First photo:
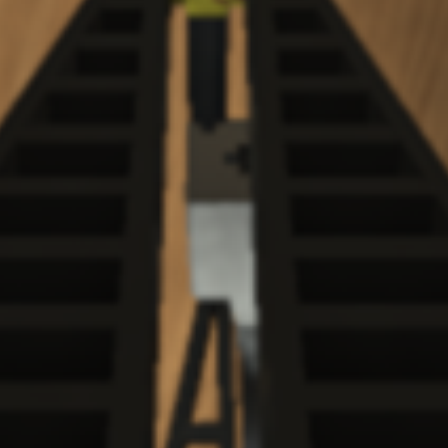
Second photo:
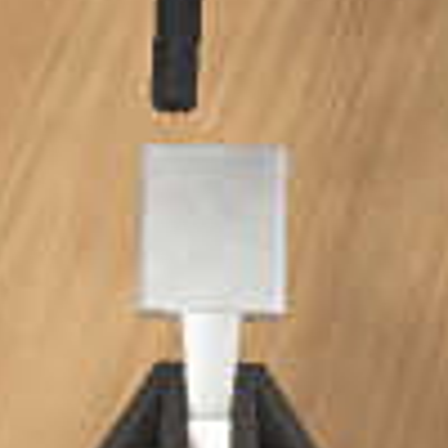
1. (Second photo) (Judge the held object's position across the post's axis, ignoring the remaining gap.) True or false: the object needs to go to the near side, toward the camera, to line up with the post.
False
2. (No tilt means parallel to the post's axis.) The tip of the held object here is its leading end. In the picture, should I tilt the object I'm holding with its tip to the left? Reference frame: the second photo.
No
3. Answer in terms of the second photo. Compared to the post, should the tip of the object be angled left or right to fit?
Right.
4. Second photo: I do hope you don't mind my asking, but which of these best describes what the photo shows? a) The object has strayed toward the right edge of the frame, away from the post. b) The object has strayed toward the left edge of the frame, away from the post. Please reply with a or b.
a
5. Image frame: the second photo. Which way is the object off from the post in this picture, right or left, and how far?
Right, 5.4 mm
